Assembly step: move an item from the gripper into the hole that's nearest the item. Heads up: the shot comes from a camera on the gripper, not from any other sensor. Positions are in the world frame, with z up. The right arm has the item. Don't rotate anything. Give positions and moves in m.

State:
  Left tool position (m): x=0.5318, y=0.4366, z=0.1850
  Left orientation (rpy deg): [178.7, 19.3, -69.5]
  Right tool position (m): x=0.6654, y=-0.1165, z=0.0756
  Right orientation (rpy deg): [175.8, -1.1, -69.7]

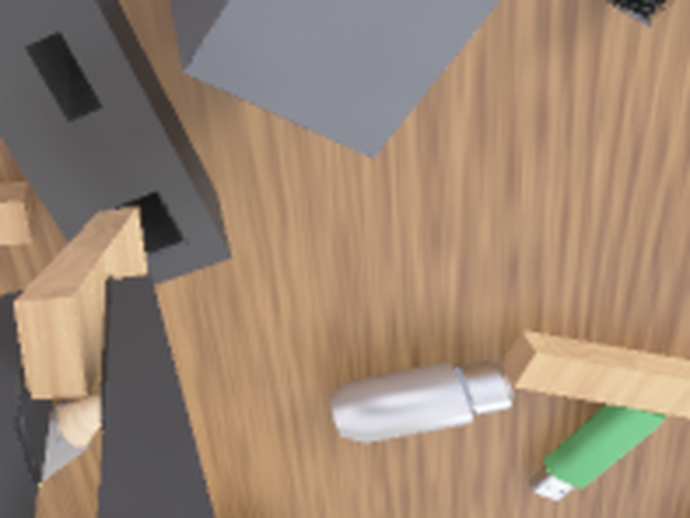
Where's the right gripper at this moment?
x=0.6654, y=-0.1165, z=0.0756
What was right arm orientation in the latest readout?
[175.8, -1.1, -69.7]
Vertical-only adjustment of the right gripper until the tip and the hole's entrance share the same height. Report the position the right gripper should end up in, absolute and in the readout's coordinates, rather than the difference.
x=0.6654, y=-0.1165, z=0.0632
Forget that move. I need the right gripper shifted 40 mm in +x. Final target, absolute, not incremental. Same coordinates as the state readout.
x=0.7054, y=-0.1165, z=0.0756
